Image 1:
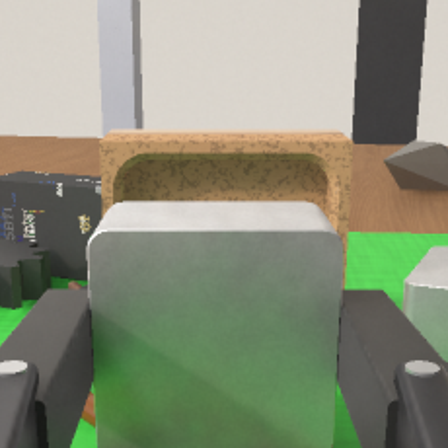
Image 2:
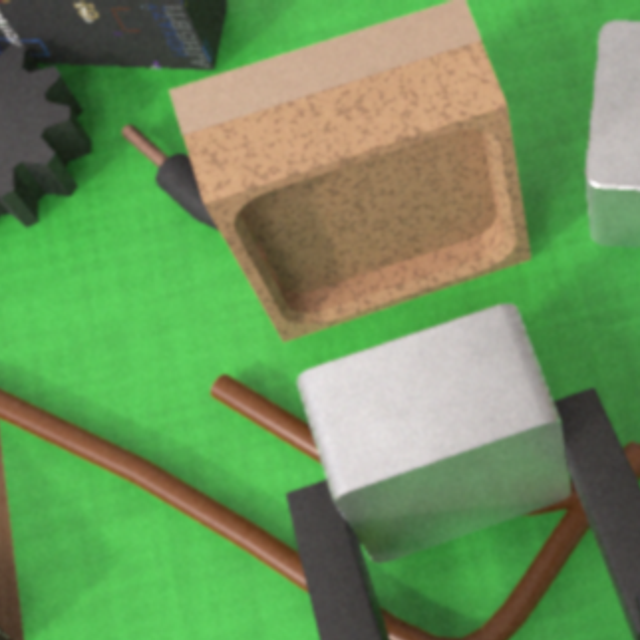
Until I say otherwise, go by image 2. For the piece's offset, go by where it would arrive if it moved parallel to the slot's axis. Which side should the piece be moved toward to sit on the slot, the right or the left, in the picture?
right
